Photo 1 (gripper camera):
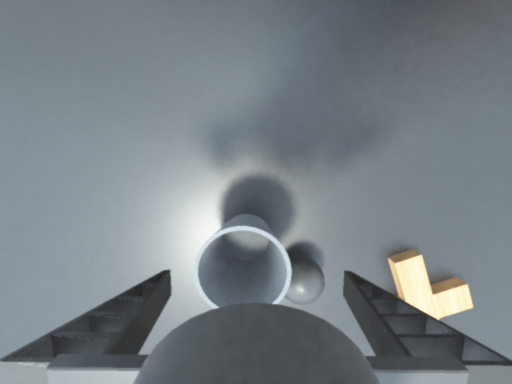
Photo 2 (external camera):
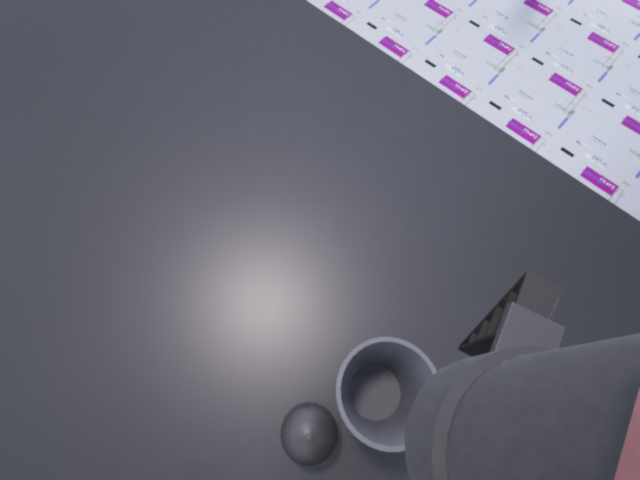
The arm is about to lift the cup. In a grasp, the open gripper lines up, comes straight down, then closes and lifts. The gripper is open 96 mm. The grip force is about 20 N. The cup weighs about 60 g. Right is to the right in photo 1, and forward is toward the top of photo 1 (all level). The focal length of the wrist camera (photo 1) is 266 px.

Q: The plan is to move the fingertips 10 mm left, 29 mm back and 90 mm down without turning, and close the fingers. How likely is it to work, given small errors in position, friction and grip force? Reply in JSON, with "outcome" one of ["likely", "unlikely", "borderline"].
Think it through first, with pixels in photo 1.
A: Open fingertips: (193, 262) and (298, 263)
Their height above the table: 54 mm
Way in: clear.
The fingers overlap it by 29 mm from their tips.
Width at the pads: 77 mm
Once gripped, the pads press on it head-on.
Weight: about 60 g
Center of mass: (245, 251), 5 mm horizontally from the middle of where it's gripped
The pads can hold that.
Answer: {"outcome": "likely"}

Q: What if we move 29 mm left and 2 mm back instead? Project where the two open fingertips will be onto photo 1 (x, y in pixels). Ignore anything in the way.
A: (120, 285) and (291, 286)

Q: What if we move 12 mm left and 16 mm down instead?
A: (159, 269) and (315, 270)

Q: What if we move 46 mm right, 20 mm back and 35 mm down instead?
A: (254, 283) and (392, 284)

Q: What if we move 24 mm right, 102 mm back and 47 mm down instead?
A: (227, 371) and (348, 372)

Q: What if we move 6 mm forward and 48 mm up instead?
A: (129, 332) and (384, 333)

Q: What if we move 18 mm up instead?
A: (159, 300) and (355, 301)

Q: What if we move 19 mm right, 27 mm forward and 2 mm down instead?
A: (204, 234) and (380, 235)

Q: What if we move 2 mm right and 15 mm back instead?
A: (176, 306) and (345, 307)
